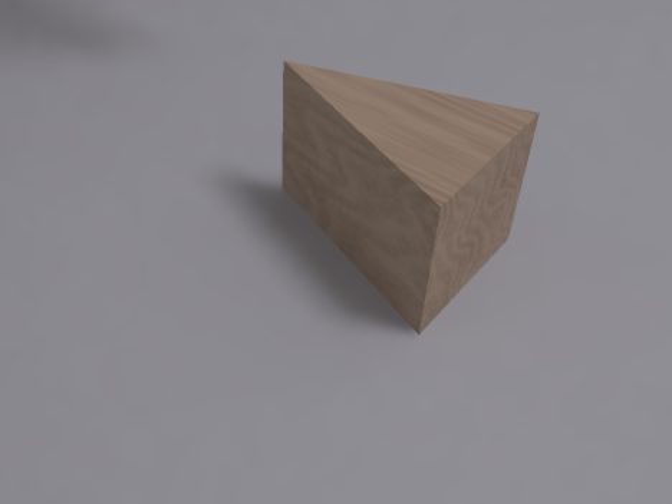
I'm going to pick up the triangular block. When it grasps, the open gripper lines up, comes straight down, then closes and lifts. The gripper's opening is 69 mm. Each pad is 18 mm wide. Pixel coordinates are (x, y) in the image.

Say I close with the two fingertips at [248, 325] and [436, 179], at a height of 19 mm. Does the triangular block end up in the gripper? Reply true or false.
false
